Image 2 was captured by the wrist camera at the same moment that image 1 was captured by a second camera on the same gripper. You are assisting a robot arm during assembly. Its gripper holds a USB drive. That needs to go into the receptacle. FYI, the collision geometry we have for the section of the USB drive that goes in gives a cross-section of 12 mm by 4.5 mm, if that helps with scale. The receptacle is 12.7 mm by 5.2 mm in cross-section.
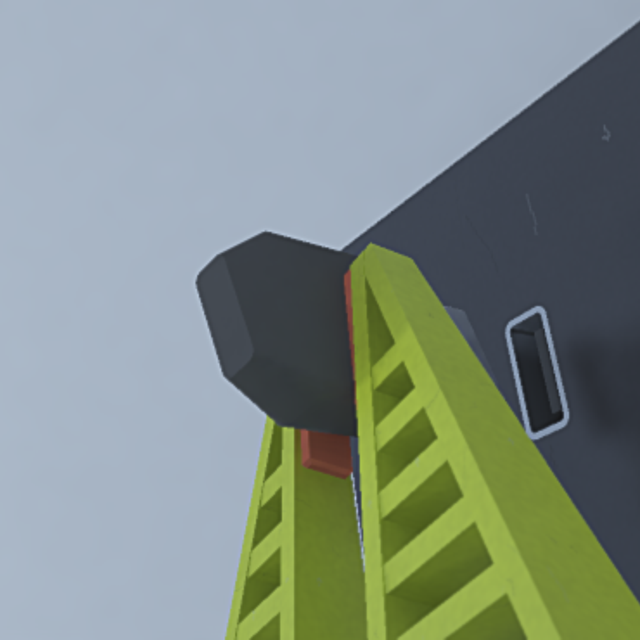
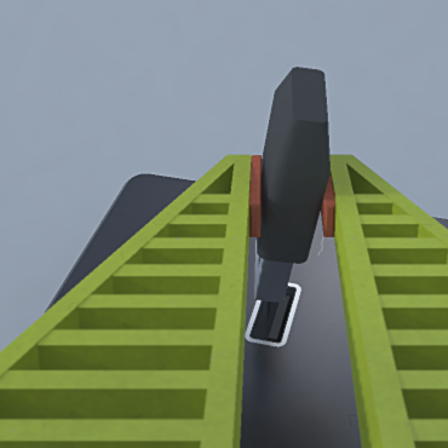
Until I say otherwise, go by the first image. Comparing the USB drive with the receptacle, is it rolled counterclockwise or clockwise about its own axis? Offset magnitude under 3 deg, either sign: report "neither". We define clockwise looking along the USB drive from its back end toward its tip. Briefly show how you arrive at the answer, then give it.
Across its tip, its midline runs from [450, 321] to [493, 414]
Matched to the receptacle, that would run from [459, 315] to [483, 420]
So it's rolled about 13° counterclockwise
=> Counterclockwise
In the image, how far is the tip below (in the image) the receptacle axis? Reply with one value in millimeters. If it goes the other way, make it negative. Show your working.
Tip at [471, 366], receptacle at [536, 372]
Gap along the axis ≈ 8.6 mm
Pushed straight in, it lands at [531, 376]
Its miss has a component of 4.6 px down in the image
Scale that way ≈ 9.11 px/mm
Offset = 4.6 / 9.11 = 0.5 mm
=> +0.5
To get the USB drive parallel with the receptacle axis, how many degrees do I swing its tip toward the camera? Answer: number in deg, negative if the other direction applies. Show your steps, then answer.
If it were straight, the USB drive would be seen about 49° from end-on
It's seen about 40° from end-on
Its back end leans 49 - 40 = 9° toward the camera, so its tip points away from the camera
=> +9
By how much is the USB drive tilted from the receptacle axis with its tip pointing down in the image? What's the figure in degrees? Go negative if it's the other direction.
+2
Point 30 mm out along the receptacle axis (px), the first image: [309, 336]
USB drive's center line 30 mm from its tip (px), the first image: [259, 322]
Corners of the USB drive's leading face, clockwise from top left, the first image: [437, 332], [464, 309], [508, 403], [478, 426]
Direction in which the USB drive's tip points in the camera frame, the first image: [0.77, 0.21, 0.60]
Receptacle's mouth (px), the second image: [273, 311]
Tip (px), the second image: [269, 272]
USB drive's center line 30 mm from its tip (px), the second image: [303, 119]
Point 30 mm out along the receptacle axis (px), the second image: [276, 160]
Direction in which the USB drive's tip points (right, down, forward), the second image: [-0.15, 0.75, 0.65]
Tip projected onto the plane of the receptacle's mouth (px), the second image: [268, 311]
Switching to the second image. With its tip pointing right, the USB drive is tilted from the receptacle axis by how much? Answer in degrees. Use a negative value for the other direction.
-8
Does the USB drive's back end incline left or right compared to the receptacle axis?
Right
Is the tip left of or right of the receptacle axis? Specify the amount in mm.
Left, 0.8 mm
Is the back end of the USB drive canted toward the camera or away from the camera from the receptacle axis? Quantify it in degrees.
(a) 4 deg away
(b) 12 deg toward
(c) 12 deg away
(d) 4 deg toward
d
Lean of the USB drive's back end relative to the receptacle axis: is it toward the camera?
Yes
